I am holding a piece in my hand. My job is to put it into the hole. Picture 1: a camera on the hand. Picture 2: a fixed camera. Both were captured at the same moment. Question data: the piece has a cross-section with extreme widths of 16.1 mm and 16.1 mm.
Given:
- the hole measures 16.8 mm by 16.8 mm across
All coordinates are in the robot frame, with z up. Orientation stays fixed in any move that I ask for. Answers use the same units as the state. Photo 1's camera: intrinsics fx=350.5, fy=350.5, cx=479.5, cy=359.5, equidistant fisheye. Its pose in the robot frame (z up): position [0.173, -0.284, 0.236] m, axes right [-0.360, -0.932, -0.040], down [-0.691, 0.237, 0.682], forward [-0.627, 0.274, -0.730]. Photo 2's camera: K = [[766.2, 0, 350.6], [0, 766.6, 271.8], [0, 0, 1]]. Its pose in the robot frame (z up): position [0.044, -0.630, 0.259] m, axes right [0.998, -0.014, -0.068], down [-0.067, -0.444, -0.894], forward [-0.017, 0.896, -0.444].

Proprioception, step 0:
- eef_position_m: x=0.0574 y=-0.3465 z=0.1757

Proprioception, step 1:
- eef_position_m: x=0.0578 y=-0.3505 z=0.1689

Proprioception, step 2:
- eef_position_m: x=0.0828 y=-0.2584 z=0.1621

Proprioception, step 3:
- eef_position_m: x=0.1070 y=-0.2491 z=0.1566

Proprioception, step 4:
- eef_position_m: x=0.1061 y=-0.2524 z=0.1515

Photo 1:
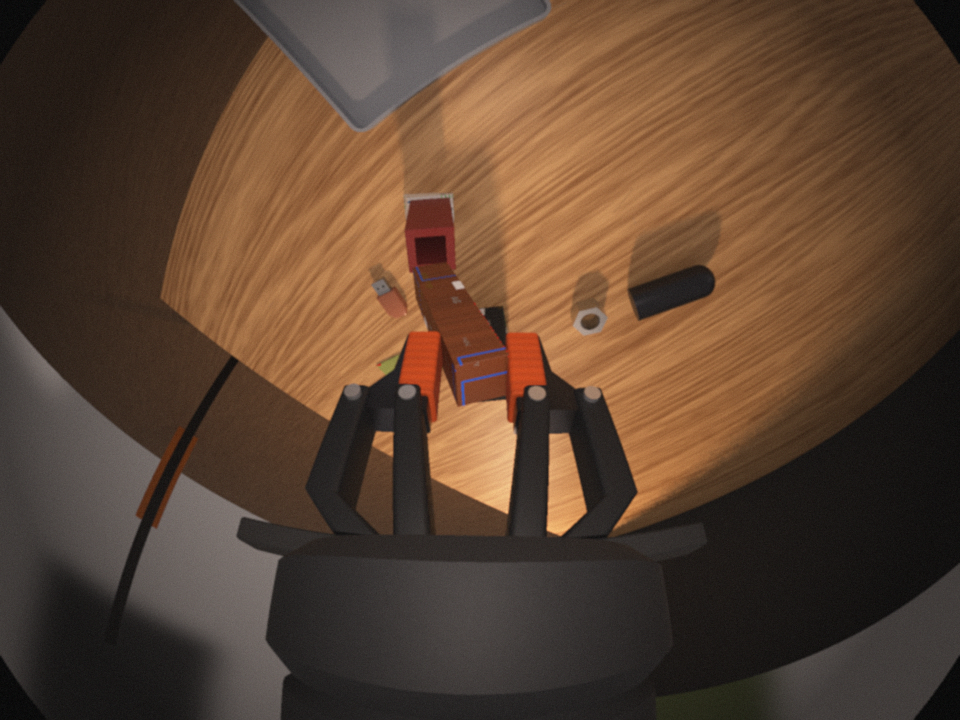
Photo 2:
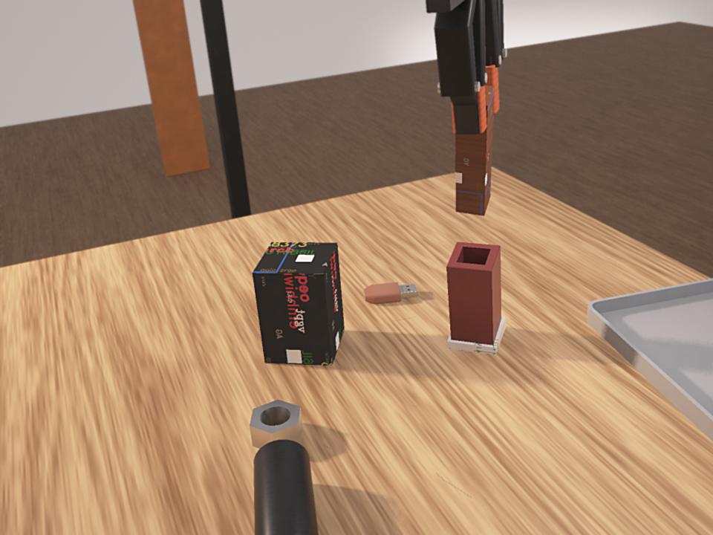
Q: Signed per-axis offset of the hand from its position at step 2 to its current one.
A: x=0.0233 y=0.0060 z=-0.0106
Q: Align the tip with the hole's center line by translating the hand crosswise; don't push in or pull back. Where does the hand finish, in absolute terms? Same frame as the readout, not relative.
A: x=0.1054 y=-0.2521 z=0.1515
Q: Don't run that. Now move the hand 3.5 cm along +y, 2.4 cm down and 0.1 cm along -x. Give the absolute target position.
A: x=0.1051 y=-0.2174 z=0.1275
